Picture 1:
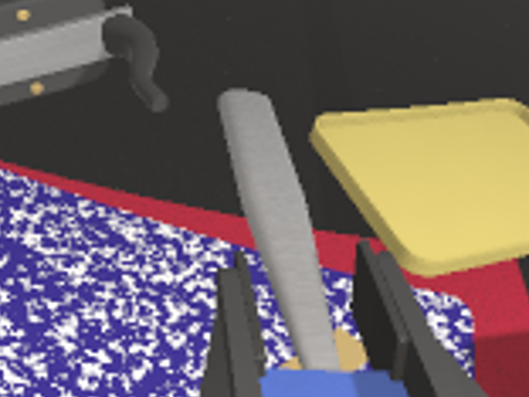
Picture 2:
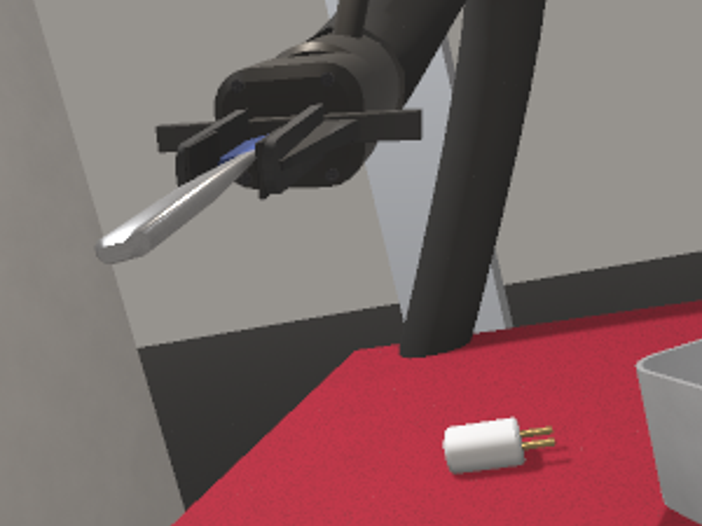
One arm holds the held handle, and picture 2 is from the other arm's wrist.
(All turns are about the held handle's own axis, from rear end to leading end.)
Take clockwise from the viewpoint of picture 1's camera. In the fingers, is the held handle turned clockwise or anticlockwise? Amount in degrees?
13° clockwise
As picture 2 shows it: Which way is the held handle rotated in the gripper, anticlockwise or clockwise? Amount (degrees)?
13° anticlockwise
